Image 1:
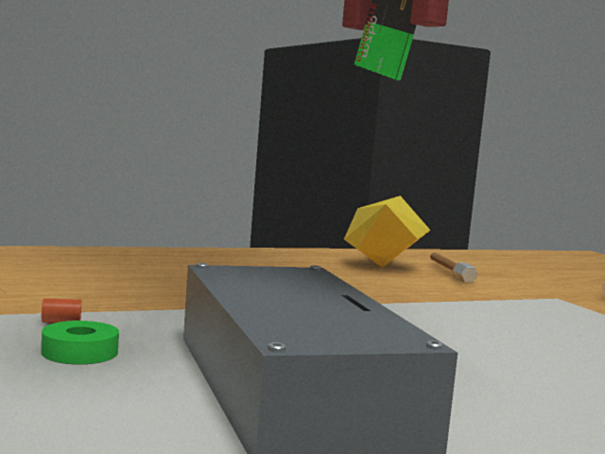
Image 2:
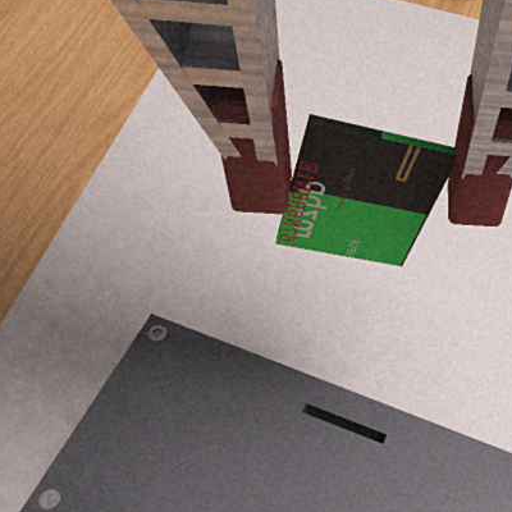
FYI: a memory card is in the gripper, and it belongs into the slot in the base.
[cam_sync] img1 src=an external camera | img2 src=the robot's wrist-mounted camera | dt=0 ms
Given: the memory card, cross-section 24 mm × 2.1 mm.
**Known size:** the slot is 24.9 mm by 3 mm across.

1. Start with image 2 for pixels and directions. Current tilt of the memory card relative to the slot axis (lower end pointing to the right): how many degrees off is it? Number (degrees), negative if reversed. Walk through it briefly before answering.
Lower end at (340, 251)
30 mm back along its center line: (382, 144)
If it were straight, that would be at (340, 144)
The difference has a component of 43.0 px to the right
At about 6.46 px/mm, that's 43.0 / 6.46 = 6.7 mm
Its tail end leans asin(6.7 / 30) = 13° that way, so its lower end points to the left
Answer: -13

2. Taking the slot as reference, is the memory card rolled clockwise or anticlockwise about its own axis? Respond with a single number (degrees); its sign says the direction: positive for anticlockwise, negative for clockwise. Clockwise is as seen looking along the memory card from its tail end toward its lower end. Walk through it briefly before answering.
Across its lower end, its midline runs from (276, 240) to (401, 262)
Matched to the slot, that would run from (282, 222) to (397, 280)
So it's rolled about 21° anticlockwise
Answer: 21

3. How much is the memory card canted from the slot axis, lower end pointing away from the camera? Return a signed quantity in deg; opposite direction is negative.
-2

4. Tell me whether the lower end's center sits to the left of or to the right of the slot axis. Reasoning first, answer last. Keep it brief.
Lower end at (340, 251), slot at (344, 423)
Gap along the axis ≈ 87.4 mm
Pushed straight in, it lands at (341, 421)
Its miss has a component of 3.3 px to the left
Scale that way ≈ 3.55 px/mm
Offset = 3.3 / 3.55 = 0.9 mm
Answer: Left

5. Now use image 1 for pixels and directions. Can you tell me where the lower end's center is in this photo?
(376, 72)

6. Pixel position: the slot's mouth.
(355, 302)

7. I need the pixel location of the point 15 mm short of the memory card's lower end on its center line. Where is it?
(388, 32)

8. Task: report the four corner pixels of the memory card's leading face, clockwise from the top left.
(354, 64), (358, 65), (400, 80), (396, 79)

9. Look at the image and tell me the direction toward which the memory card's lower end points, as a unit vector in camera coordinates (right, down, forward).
[-0.25, 0.93, 0.28]

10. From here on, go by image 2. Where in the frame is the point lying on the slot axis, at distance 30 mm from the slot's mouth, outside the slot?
(344, 380)

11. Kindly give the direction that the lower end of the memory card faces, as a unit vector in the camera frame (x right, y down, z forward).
[-0.33, 0.52, 0.79]

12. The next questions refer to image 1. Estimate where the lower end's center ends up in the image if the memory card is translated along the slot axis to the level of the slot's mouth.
(354, 301)

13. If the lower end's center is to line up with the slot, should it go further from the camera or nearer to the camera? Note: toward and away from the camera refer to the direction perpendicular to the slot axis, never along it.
Nearer

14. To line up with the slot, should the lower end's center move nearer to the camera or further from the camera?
Nearer
